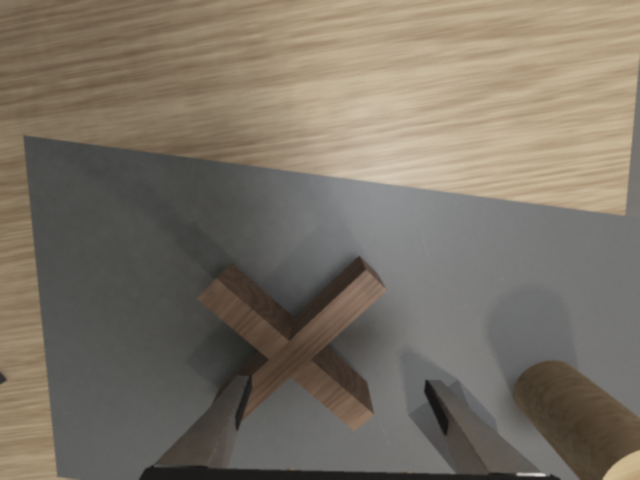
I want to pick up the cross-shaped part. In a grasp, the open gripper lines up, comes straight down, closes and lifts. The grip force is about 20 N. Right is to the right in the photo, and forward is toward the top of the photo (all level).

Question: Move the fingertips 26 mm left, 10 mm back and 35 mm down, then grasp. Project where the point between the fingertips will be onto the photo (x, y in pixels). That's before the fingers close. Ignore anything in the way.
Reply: (293, 357)

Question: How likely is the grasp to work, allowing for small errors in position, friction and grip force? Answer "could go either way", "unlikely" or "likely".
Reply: could go either way

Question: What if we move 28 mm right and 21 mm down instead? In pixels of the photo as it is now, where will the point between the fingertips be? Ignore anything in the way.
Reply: (386, 357)

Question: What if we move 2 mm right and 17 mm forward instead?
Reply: (343, 353)

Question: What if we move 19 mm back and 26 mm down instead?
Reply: (335, 379)
